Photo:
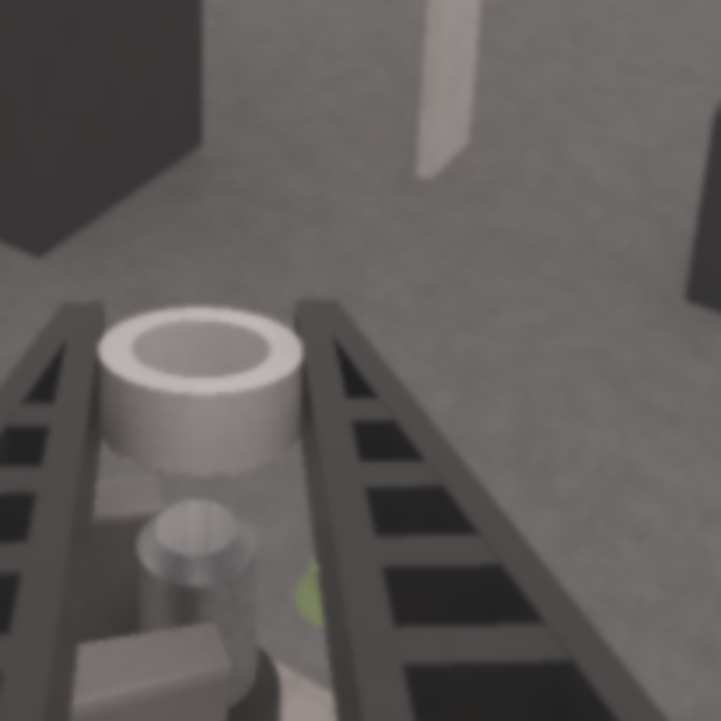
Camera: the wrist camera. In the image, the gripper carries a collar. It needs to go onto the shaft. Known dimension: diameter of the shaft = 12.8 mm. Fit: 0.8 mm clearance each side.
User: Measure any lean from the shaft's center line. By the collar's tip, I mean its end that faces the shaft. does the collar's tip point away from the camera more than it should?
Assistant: no
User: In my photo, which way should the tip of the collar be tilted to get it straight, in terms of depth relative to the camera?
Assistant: Away from the camera
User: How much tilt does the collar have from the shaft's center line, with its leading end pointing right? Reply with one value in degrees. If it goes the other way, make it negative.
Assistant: -1
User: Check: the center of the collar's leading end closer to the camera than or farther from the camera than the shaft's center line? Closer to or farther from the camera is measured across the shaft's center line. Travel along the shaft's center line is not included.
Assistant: Closer
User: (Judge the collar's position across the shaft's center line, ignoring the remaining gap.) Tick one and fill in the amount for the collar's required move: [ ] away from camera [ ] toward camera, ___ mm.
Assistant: Away from camera, 2 mm
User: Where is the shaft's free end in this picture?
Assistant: [196, 526]
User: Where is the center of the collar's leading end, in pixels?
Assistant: [199, 426]
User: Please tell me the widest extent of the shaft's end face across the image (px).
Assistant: 82 px
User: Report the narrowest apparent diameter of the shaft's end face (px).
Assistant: 55 px
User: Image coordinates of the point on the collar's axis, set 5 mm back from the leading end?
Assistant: [200, 379]
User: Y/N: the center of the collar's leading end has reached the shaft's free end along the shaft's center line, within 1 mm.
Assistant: No
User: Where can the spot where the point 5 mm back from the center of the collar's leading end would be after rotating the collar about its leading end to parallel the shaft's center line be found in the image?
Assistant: [199, 382]
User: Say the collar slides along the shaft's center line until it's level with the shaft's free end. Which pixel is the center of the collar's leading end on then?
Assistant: [200, 537]
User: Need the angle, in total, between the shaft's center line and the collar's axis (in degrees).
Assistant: 7°
